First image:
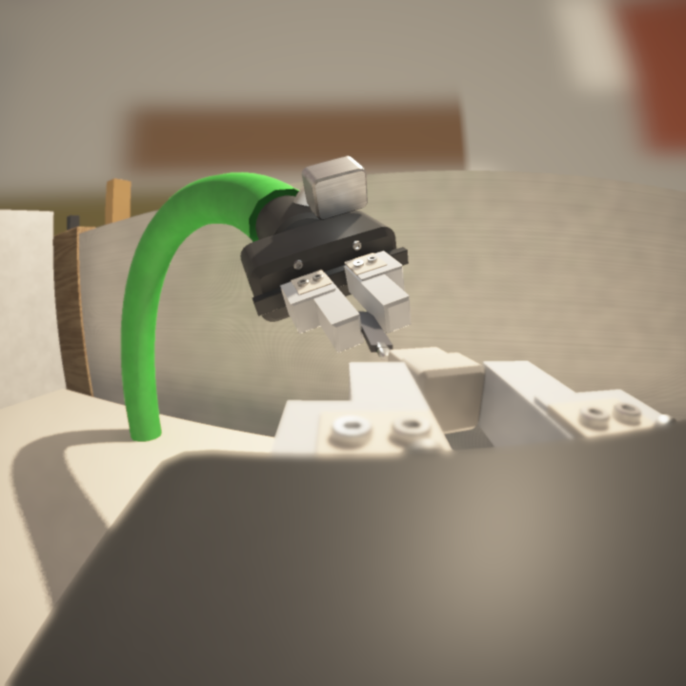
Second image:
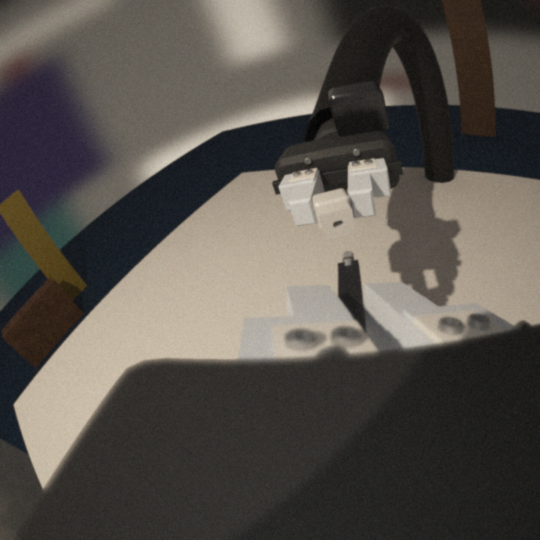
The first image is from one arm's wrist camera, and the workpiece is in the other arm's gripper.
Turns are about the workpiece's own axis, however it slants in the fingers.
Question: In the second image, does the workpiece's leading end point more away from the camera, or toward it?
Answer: away

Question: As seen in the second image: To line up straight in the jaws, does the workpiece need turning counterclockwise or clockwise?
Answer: clockwise
